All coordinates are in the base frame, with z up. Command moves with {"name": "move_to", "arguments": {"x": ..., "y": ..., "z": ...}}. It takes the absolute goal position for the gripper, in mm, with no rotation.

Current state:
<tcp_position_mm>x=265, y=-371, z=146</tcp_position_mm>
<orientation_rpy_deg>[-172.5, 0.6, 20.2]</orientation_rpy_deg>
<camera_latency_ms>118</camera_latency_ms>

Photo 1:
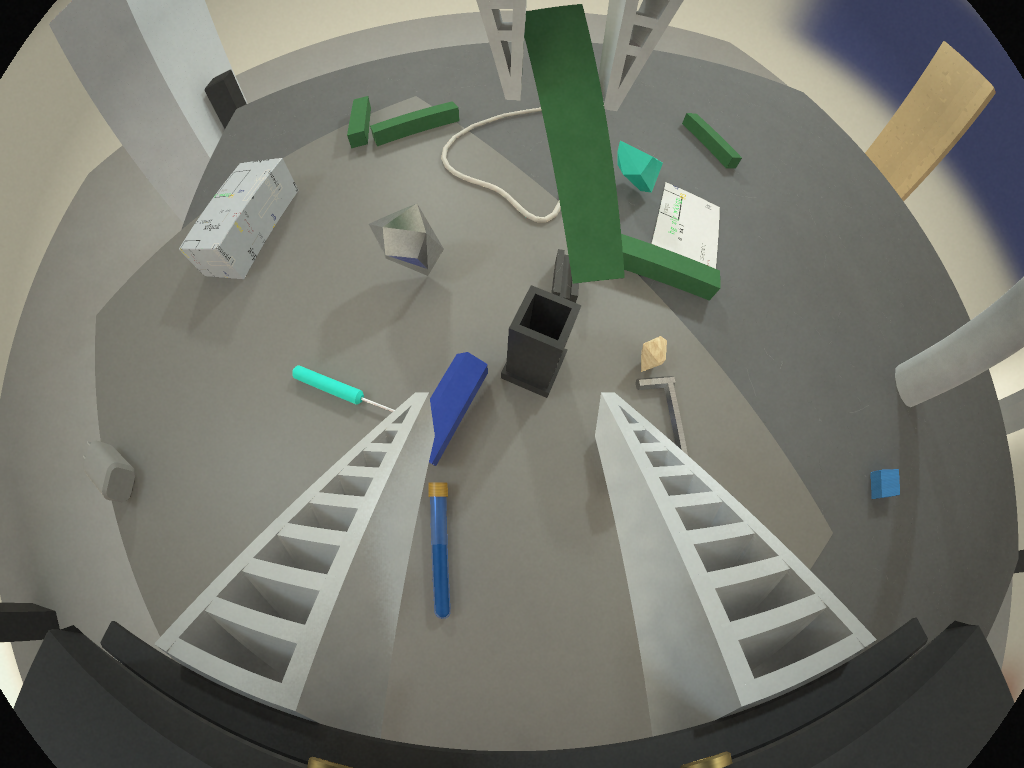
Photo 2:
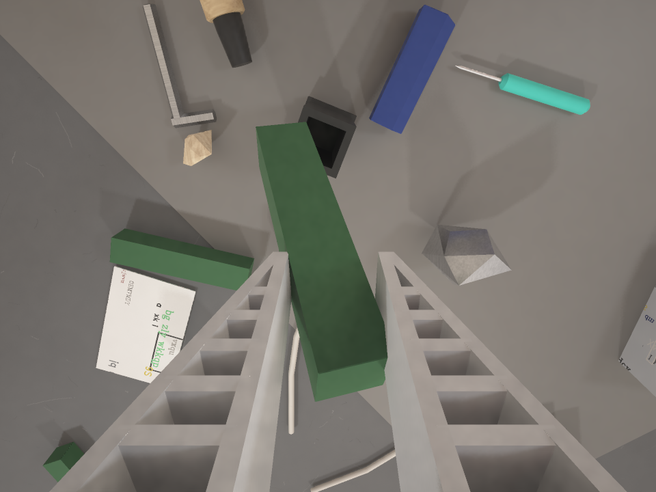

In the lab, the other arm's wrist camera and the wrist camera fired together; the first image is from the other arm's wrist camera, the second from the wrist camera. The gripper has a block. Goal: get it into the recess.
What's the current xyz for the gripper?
x=265, y=-371, z=146

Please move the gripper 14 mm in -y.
{"name": "move_to", "arguments": {"x": 265, "y": -385, "z": 146}}
